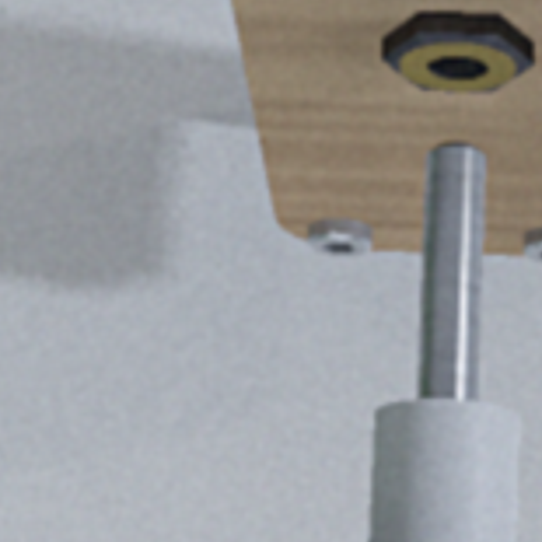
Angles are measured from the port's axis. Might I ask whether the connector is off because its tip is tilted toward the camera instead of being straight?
Yes
